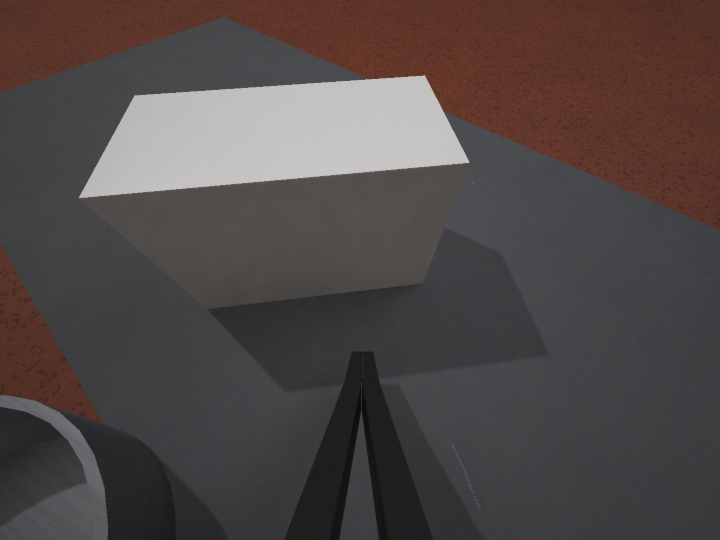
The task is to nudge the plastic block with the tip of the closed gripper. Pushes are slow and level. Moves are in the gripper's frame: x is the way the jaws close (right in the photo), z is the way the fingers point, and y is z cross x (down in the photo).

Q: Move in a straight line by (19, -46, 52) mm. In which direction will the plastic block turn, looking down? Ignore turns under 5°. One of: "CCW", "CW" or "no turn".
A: CCW

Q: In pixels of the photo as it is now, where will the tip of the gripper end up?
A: (397, 244)

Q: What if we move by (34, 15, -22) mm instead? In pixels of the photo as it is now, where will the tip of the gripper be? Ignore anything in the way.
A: (444, 430)
